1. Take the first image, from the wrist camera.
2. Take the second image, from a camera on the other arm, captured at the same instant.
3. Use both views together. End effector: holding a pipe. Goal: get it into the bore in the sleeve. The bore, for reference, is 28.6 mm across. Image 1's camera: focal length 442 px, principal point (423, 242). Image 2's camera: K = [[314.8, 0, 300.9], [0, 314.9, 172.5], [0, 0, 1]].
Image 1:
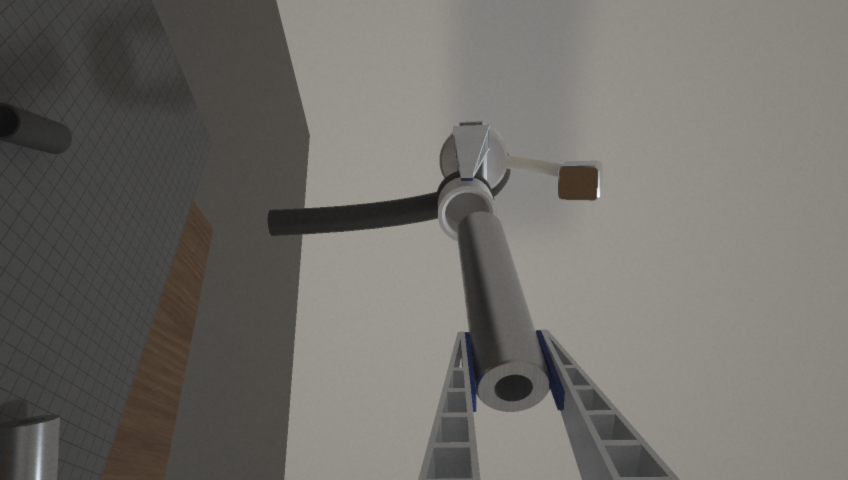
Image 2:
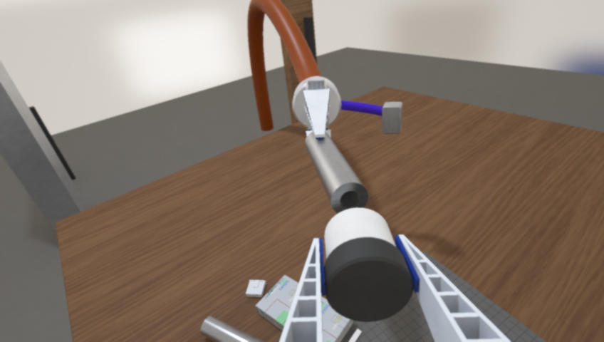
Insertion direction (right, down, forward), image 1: [0.04, -0.35, 0.94]
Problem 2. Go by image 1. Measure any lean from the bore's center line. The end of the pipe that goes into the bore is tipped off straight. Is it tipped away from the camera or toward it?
toward
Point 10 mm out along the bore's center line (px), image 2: (354, 225)
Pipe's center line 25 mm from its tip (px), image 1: (484, 255)
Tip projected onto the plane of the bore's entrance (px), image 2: (356, 228)
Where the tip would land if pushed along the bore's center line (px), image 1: (475, 215)
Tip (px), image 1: (479, 232)
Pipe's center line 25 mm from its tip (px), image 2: (340, 182)
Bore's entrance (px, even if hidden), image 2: (356, 235)
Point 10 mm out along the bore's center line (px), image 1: (468, 219)
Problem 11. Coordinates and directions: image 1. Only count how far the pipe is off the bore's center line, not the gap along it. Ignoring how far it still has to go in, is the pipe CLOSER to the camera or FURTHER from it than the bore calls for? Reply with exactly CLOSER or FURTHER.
FURTHER
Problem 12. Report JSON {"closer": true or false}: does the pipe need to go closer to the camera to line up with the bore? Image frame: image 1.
{"closer": true}
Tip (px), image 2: (349, 199)
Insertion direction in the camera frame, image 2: [-0.02, 0.43, -0.90]
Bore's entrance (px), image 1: (467, 215)
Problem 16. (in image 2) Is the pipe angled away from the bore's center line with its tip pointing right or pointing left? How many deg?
9° right
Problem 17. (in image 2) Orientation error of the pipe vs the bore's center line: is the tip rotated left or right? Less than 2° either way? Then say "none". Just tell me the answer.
Right
